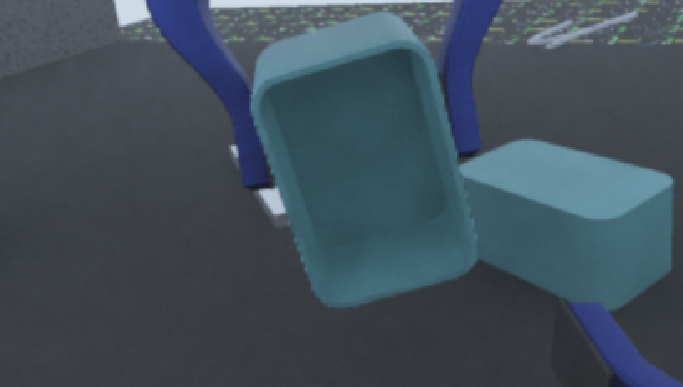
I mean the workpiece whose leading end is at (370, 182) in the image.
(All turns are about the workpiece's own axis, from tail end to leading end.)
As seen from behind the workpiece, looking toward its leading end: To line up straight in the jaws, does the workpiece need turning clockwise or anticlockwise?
Anticlockwise

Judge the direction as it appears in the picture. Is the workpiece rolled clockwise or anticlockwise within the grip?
Anticlockwise

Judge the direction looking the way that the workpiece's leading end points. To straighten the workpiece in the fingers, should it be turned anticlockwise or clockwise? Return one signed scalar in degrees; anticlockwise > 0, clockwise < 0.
+7
